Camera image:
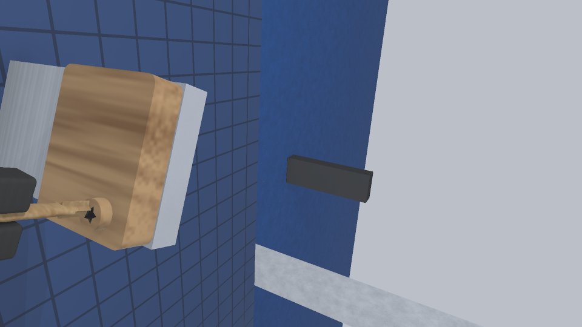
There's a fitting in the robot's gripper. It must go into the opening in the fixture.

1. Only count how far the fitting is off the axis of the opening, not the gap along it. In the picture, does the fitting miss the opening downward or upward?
It misses upward in the picture.
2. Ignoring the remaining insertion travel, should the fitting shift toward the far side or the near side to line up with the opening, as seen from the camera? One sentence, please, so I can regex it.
It should shift toward the near side.
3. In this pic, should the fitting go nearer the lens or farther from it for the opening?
Nearer
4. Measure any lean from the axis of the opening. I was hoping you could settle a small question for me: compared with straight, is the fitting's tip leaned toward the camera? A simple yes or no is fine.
No
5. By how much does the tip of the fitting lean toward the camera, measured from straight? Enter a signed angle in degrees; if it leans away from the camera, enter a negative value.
-5°
